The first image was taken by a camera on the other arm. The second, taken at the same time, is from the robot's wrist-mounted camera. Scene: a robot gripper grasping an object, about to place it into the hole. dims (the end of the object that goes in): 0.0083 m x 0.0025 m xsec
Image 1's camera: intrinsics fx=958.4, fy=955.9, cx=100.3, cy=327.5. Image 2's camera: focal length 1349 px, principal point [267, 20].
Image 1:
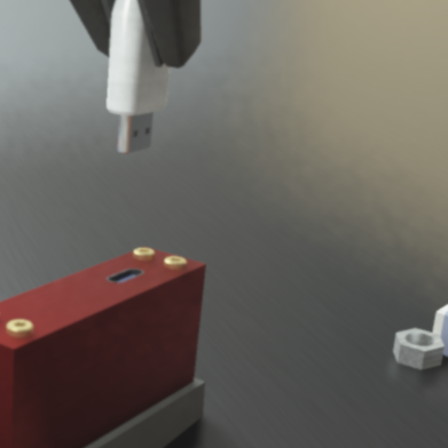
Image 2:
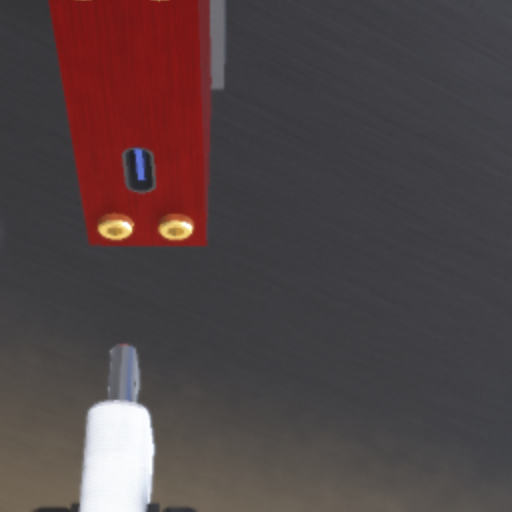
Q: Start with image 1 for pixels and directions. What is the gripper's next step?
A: It's lined up and straight, so slide it straight in.

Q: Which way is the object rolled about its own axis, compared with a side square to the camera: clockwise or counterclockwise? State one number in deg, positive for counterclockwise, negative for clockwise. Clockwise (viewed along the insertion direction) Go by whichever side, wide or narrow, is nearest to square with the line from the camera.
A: -34
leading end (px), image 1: [134, 150]
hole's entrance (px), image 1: [125, 275]
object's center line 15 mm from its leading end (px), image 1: [140, 61]
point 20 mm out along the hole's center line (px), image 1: [132, 169]
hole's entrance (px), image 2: [139, 170]
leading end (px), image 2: [125, 361]
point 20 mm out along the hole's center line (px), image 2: [128, 331]
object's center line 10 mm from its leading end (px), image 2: [119, 455]
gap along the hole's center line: 23 mm
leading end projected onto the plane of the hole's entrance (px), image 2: [138, 169]
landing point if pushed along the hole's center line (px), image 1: [125, 275]
